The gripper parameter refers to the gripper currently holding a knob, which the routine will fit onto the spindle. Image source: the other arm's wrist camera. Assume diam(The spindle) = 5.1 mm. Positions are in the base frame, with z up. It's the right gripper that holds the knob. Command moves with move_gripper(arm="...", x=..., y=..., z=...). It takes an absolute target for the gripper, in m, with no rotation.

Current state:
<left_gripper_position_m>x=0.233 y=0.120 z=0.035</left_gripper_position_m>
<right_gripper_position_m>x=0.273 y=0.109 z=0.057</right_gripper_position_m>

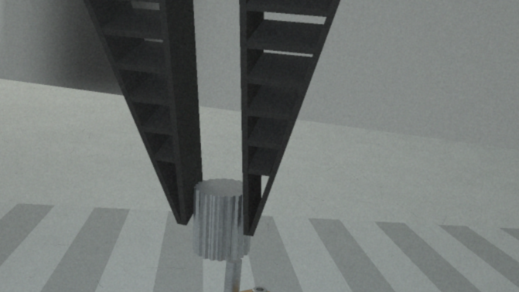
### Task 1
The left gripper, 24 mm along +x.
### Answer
move_gripper(arm="left", x=0.257, y=0.120, z=0.035)
